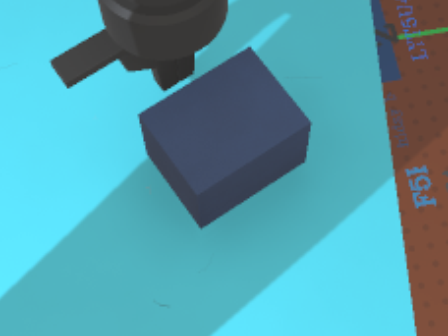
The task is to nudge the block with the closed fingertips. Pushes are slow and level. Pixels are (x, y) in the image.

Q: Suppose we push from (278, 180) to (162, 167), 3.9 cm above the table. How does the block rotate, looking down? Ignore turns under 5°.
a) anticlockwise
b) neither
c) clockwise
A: c
